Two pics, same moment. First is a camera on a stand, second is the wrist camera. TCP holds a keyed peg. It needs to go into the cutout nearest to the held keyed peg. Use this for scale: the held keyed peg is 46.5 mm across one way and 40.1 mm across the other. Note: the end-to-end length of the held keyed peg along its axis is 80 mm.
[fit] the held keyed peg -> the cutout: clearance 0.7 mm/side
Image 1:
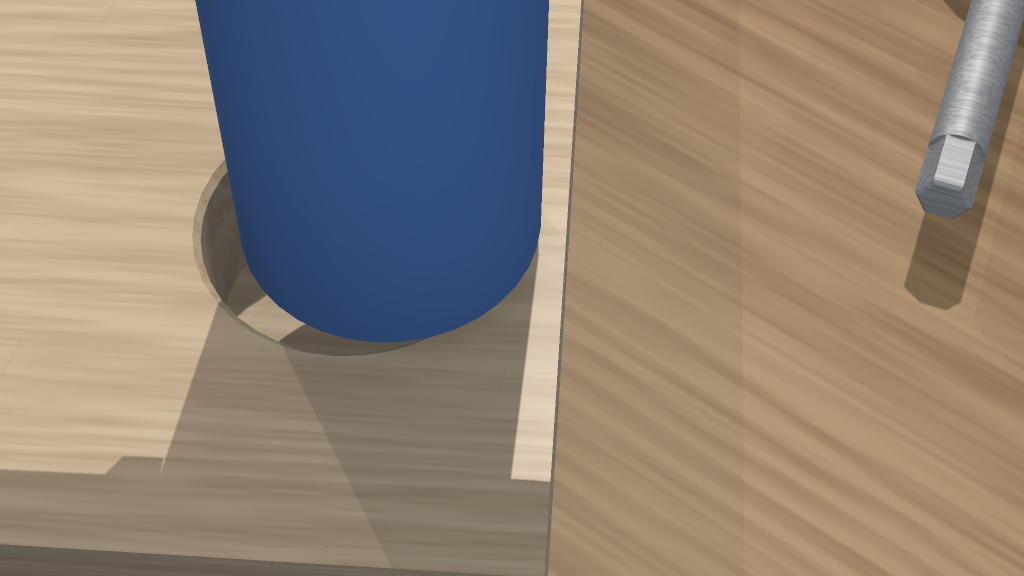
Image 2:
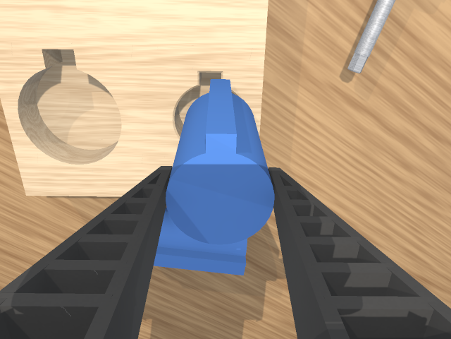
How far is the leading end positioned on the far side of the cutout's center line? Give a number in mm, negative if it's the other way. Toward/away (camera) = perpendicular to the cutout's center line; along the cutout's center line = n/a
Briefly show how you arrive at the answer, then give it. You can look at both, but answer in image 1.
Image 1: leading end at (390, 218), cutout at (353, 223)
Image 2: leading end at (219, 126), cutout at (210, 121)
Let g be the gap along the axis, d the offset away from image 1's camera, and s the offset to the right in image 1
s ≈ 5.0 mm
In image 1 it looks 0.1 mm out along the axis: 0.62 g + 0.78 d - 0.01 s = 0.1
In image 2 it looks 2.2 mm out along the axis: 0.32 g - 0.91 d - 0.27 s = 2.2
Solving: g = 3.6 mm, d = -2.6 mm
Answer: -2.6
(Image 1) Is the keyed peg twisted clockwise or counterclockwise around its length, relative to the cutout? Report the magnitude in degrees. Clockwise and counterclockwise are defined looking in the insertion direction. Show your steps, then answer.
Across its leading end, its midline runs from (243, 209) to (539, 227)
Matched to the cutout, that would run from (243, 209) to (539, 227)
So it's rolled about 0°
Answer: 0°
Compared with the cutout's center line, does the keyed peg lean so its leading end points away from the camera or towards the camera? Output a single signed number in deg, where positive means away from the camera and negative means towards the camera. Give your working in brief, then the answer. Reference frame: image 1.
If it were straight, the keyed peg would be seen about 39° from end-on
It's seen about 38° from end-on
Its rear end leans 39 - 38 = 1° towards the camera, so its leading end points away from the camera
Answer: 1
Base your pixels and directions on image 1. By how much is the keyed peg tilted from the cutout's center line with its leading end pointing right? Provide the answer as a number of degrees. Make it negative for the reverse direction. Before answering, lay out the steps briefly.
Leading end at (390, 218)
30 mm back along its center line: (379, 63)
If it were straight, that would be at (377, 62)
The difference has a component of 2.1 px right
At about 8.37 px/mm, that's 2.1 / 8.37 = 0.3 mm
Its rear end leans asin(0.3 / 30) = 1° that way, so its leading end points left
Answer: -1
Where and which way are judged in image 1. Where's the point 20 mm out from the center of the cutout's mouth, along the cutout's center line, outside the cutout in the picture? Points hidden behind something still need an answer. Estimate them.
(342, 125)
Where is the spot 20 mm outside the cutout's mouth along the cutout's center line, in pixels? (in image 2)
(209, 133)
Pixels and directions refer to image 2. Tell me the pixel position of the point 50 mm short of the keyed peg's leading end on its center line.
(219, 164)
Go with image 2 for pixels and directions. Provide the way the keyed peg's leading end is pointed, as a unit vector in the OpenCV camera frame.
[-0.02, -0.45, 0.89]
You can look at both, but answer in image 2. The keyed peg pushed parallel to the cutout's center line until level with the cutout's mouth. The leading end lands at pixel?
(219, 123)
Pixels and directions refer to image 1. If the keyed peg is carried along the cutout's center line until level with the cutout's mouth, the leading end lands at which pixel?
(392, 234)
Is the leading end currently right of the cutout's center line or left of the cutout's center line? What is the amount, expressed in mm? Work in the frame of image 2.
right, 5.5 mm
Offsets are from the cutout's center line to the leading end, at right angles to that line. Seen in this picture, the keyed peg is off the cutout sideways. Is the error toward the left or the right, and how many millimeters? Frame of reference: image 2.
Toward the right, 5.5 mm
